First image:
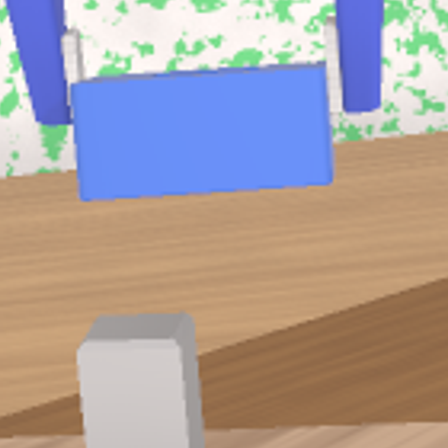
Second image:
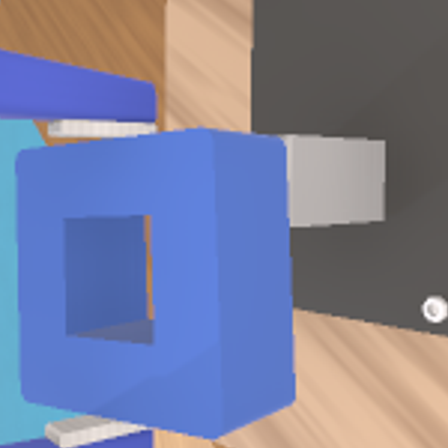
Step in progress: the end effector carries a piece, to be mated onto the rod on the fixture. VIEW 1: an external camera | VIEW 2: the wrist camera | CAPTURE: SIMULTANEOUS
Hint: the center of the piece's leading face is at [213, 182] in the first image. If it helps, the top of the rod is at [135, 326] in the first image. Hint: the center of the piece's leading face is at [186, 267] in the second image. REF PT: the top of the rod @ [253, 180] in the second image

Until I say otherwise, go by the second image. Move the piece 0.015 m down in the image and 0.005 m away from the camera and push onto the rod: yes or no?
No. That move goes the wrong way. Tilt the piece's back end 8.5° away from the camera, pivoting on its leading end. Twist it 4.1° clockwise, as seen from its back end. Move the piece 0.015 m up in the image and 0.005 m away from the camera. Then guide it straight on.
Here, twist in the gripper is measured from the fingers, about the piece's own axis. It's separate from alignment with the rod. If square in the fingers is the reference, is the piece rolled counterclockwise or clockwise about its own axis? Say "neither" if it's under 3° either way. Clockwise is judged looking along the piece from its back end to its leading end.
Counterclockwise
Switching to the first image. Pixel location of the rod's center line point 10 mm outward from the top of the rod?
[130, 270]
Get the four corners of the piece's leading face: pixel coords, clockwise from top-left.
[77, 201], [106, 180], [335, 165], [333, 184]
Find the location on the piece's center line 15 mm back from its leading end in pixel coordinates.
[206, 93]
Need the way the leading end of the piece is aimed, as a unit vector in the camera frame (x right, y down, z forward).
[0.06, 0.99, 0.16]
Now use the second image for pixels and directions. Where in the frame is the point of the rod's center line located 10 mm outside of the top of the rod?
[217, 180]
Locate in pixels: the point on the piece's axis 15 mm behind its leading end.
[123, 275]
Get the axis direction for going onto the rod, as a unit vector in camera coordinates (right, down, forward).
[0.72, 0.00, 0.70]
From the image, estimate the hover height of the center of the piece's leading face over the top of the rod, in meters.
0.023 m
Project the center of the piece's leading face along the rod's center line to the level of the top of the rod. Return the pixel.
[276, 257]
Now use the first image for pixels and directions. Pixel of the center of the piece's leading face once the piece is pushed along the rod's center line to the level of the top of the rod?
[224, 313]
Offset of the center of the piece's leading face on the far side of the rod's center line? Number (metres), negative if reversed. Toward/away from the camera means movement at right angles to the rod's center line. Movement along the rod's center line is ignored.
+0.004
